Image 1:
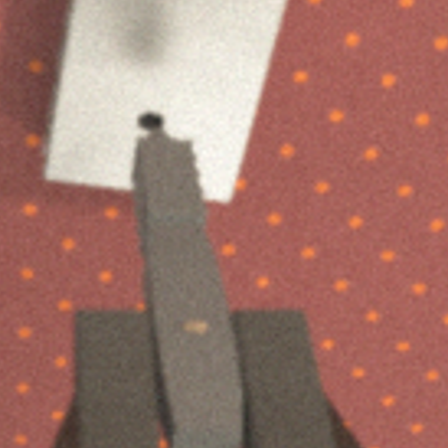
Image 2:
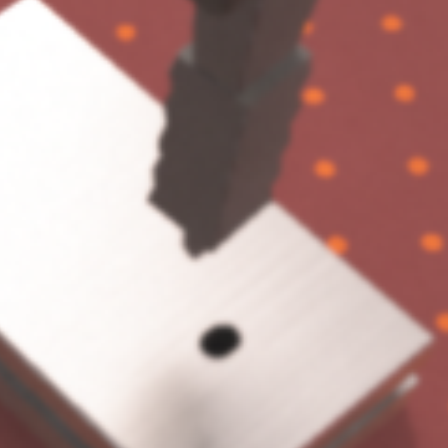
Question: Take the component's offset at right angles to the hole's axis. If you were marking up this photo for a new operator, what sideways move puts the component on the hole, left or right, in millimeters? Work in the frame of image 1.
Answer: Left, 1 mm
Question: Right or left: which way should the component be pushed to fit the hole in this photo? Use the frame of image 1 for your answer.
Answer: It should be pushed to the left.
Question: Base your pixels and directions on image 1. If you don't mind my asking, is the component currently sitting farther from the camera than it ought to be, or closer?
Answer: closer
